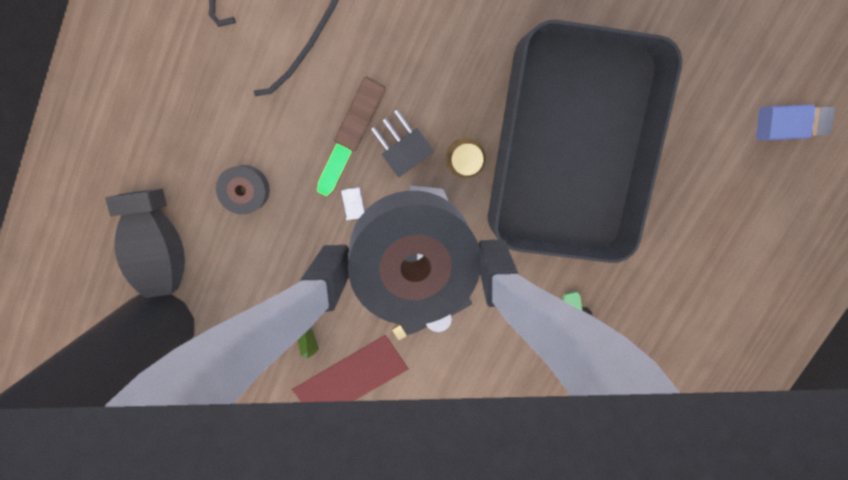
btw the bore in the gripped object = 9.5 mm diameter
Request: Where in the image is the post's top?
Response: (438, 319)
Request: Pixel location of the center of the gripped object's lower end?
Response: (411, 248)
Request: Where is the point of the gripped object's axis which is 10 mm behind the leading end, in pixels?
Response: (414, 261)
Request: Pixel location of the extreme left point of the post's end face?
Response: (425, 320)
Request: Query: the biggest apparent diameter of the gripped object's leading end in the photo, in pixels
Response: 123 px
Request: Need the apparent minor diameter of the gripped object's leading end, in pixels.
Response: 111 px
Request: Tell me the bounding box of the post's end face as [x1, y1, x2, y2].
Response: [425, 307, 451, 331]
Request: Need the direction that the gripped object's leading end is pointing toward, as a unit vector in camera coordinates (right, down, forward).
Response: [-0.13, -0.39, 0.91]
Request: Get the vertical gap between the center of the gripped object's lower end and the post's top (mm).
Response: 4.5 mm
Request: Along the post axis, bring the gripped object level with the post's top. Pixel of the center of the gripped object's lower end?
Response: (411, 245)
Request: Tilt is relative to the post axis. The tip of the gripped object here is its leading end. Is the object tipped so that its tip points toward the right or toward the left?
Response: Its tip points toward the left.
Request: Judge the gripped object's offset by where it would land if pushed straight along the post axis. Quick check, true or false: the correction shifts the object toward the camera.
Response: False
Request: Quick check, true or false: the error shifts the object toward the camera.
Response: True
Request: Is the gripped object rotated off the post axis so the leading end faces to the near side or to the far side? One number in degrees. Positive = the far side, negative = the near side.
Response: -10
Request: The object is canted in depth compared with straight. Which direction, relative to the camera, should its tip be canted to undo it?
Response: Away from the camera
